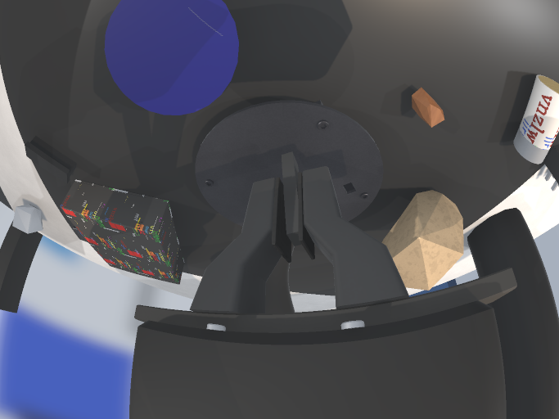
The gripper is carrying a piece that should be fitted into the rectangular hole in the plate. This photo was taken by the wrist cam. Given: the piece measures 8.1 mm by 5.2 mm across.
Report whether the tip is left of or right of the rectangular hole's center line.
left
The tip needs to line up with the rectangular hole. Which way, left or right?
right
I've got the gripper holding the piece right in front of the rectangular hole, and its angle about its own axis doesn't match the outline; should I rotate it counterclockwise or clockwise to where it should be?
Rotate it 14° counterclockwise.
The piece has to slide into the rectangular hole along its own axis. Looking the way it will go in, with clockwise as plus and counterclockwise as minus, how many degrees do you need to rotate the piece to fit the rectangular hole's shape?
-14°
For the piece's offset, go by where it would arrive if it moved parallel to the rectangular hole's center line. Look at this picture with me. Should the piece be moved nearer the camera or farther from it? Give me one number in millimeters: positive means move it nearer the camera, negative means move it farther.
-29.8 mm
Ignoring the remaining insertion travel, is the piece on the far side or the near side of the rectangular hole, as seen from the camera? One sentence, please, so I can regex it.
It is on the near side.
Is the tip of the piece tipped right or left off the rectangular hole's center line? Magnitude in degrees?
left, 5°
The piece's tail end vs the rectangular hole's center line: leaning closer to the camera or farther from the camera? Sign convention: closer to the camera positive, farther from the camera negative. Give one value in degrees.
3
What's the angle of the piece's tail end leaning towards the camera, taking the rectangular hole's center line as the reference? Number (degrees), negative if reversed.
3
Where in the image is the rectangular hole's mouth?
(349, 188)
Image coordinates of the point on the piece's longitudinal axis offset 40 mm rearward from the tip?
(297, 233)
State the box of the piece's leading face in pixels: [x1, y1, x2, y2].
[281, 151, 297, 167]
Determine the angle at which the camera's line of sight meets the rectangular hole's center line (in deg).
50°
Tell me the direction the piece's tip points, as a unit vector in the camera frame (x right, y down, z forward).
[-0.08, -0.73, 0.67]
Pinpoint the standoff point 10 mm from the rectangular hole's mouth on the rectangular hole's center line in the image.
(352, 203)
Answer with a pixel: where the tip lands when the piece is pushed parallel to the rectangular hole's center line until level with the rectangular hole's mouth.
(289, 153)
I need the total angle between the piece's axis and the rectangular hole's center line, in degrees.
6°
